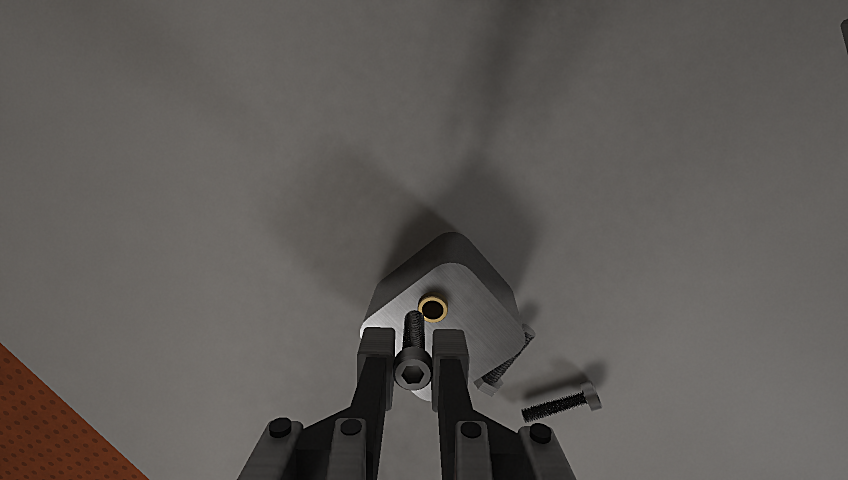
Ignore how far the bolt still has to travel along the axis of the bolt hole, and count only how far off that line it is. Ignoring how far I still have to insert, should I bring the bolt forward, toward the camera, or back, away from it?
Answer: I should bring it back.

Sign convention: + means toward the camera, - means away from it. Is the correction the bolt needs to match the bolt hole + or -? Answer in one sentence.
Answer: The correction is -.

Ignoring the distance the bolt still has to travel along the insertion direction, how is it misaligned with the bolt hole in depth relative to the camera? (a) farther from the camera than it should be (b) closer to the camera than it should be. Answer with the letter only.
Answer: b

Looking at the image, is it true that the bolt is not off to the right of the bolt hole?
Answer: Yes

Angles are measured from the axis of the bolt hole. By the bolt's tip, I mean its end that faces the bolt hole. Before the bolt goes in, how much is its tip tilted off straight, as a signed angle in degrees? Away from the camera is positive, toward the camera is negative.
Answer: +6°

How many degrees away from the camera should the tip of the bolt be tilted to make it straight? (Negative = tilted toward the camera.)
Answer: -6°

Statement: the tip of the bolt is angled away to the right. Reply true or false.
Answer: false
